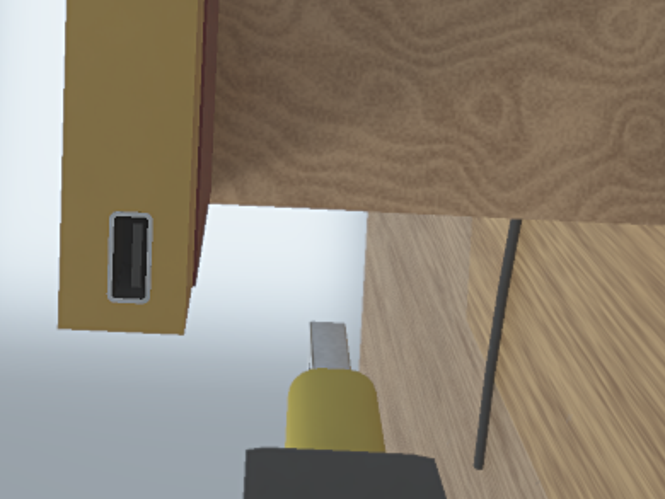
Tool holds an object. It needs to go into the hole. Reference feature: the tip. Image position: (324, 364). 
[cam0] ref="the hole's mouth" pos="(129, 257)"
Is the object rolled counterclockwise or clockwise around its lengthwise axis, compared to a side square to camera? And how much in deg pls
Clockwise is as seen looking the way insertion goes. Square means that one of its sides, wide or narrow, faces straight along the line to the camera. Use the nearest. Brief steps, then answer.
Across its tip, its midline runs from (306, 363) to (342, 365)
Square to the camera, that would run from (306, 366) to (342, 363)
So it's rolled about 8° clockwise
So: clockwise, 8°

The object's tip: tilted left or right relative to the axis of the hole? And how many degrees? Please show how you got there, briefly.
Tip at (324, 364)
10 mm back along its center line: (329, 414)
If it were straight, that would be at (329, 409)
The difference has a component of 0.7 px right
At about 8.64 px/mm, that's 0.7 / 8.64 = 0.1 mm
Its back end leans asin(0.1 / 10) = 1° that way, so its tip points left
So: left, 1°

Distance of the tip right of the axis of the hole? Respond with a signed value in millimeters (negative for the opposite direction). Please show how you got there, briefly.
Tip at (324, 364), hole at (129, 257)
Gap along the axis ≈ 21.4 mm
Pushed straight in, it lands at (317, 289)
Its miss has a component of 189.7 px right
Scale that way ≈ 6.9 px/mm
Offset = 189.7 / 6.9 = 27.5 mm
So: 27.5

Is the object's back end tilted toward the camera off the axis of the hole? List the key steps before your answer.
Tip at (324, 364)
10 mm back along its center line: (329, 414)
If it were straight, that would be at (329, 409)
The difference has a component of 5.8 px away from the camera
At about 8.13 px/mm, that's 5.8 / 8.13 = 0.7 mm
Its back end leans asin(0.7 / 10) = 4° that way, so its tip points toward the camera
So: no

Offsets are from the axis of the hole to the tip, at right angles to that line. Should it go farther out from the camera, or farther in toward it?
Farther in toward the camera, 1.8 mm.
